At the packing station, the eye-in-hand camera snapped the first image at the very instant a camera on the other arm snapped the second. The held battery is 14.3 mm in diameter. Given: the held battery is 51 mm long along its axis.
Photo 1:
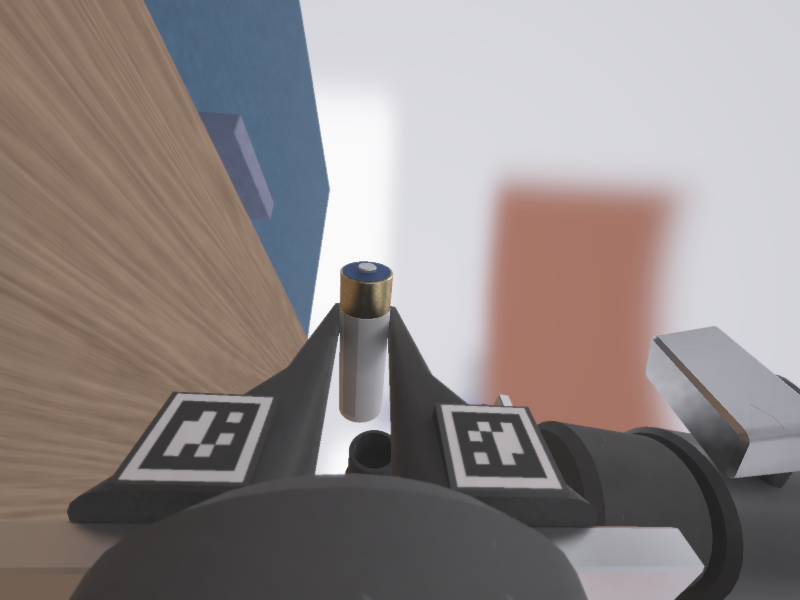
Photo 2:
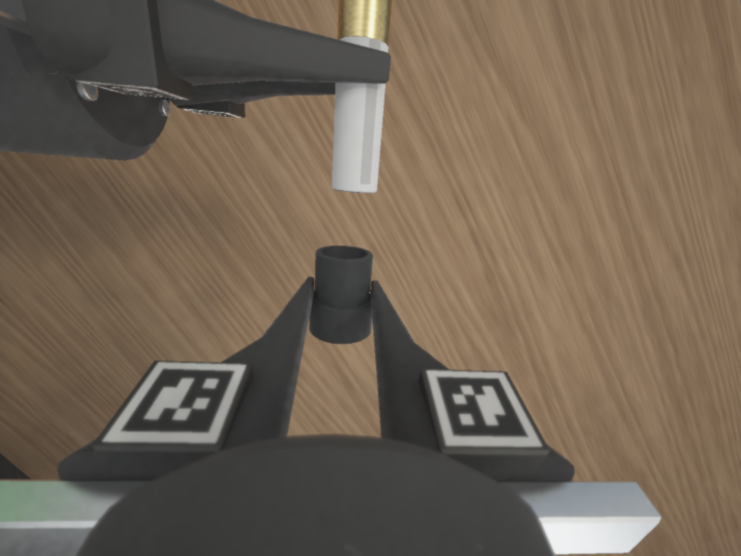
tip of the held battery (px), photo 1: (360, 406)
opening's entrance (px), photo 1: (374, 449)
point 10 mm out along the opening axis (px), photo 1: (376, 430)
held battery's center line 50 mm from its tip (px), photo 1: (366, 270)
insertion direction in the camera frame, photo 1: [-0.09, 0.87, 0.48]
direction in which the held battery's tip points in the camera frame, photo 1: [-0.09, 0.87, 0.48]
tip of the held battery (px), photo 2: (354, 190)
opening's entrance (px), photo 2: (344, 252)
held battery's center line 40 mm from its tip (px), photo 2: (363, 41)
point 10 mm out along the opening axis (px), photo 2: (346, 221)
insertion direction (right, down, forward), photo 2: [-0.08, 0.94, 0.33]
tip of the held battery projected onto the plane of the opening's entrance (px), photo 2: (350, 248)
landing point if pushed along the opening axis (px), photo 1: (358, 444)

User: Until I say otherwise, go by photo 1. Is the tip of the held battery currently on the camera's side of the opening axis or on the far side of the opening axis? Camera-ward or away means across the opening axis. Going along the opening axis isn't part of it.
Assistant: far side

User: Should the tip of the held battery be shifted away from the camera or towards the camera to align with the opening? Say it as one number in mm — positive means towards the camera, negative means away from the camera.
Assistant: +1.9
